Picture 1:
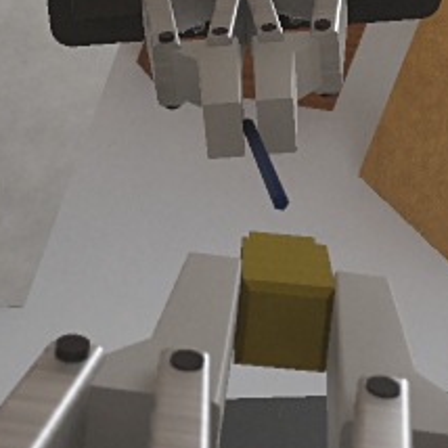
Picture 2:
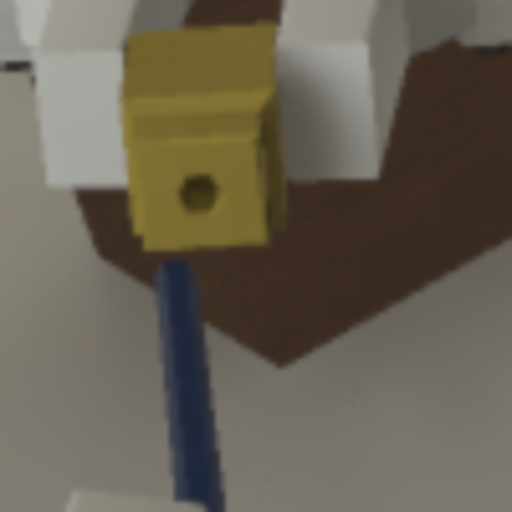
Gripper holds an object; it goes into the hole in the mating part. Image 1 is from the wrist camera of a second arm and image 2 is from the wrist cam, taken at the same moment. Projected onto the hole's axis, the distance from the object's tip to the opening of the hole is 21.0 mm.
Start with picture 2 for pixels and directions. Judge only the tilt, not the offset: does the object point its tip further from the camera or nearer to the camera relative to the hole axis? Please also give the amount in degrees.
Nearer, 1.6°
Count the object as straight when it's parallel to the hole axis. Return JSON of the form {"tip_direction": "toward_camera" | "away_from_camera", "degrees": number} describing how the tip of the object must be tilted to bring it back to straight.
{"tip_direction": "away_from_camera", "degrees": 1.6}
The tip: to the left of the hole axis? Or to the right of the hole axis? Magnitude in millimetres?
Left, 2 mm
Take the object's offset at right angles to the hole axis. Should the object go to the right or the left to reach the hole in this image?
The right
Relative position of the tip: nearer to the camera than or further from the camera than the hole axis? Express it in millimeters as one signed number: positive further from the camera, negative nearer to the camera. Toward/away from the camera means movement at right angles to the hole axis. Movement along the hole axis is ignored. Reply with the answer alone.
-3
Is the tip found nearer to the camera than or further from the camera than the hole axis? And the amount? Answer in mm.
Nearer, 3 mm
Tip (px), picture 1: (280, 202)
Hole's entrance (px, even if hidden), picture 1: (278, 263)
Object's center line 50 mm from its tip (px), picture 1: (251, 132)
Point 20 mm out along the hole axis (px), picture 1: (274, 218)
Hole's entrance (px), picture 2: (200, 195)
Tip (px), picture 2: (175, 275)
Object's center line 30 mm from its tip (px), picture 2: (198, 487)
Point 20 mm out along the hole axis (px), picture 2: (191, 302)
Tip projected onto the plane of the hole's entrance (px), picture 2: (186, 165)
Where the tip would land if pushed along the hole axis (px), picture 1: (285, 247)
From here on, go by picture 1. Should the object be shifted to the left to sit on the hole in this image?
Yes
